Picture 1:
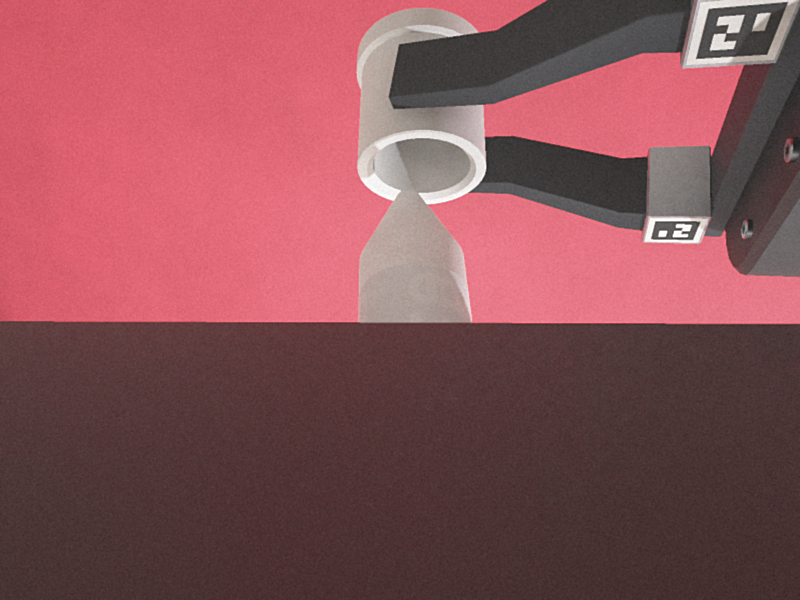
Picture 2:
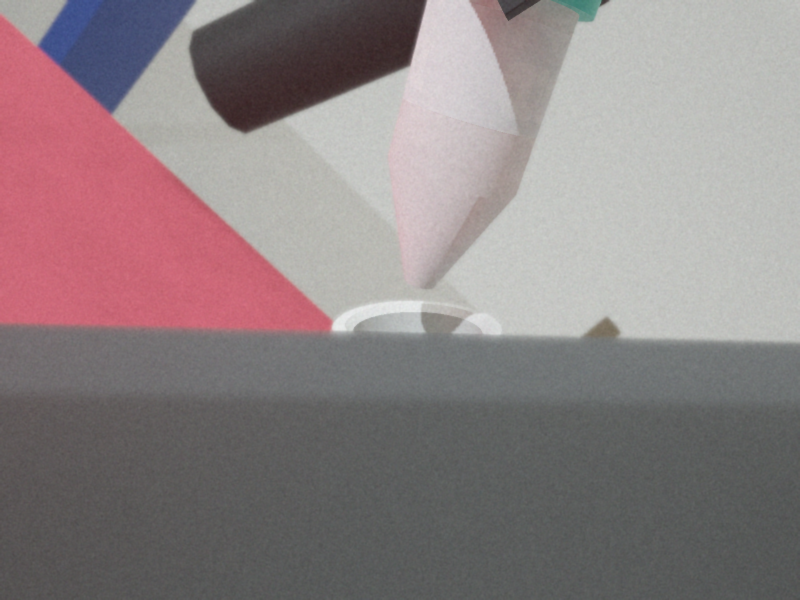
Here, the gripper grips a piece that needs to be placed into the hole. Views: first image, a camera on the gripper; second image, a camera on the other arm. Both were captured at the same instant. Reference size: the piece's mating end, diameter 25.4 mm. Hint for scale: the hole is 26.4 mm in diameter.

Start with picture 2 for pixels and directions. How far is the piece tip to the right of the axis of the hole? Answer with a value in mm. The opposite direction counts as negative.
0.1
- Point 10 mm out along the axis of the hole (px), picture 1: (421, 204)
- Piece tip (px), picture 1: (408, 198)
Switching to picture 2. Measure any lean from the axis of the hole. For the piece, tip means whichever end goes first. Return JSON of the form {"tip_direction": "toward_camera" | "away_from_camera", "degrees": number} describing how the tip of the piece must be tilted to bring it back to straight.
{"tip_direction": "toward_camera", "degrees": 7}
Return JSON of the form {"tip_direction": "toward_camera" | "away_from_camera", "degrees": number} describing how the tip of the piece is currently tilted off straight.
{"tip_direction": "away_from_camera", "degrees": 7}
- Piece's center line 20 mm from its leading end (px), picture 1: (411, 254)
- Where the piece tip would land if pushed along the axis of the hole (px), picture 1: (408, 173)
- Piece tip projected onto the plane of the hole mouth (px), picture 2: (418, 318)
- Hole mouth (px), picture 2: (417, 324)
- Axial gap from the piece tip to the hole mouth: 7.7 mm
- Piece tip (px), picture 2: (419, 282)
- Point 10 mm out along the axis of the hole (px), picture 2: (418, 276)
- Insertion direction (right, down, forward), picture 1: [0.01, -0.93, 0.36]
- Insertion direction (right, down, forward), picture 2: [-0.02, 0.96, 0.28]
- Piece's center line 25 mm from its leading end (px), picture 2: (455, 163)
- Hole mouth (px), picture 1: (421, 171)
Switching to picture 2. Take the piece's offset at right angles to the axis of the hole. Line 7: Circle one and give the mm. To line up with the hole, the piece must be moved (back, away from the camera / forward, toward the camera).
Forward, toward the camera, 3.6 mm
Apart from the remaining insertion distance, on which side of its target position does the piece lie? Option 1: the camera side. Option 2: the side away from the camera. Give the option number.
2
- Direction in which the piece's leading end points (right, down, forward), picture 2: [-0.26, 0.88, 0.39]
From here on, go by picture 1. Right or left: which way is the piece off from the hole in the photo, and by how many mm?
Left, 3.5 mm
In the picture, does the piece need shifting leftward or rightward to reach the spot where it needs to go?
It needs shifting rightward.
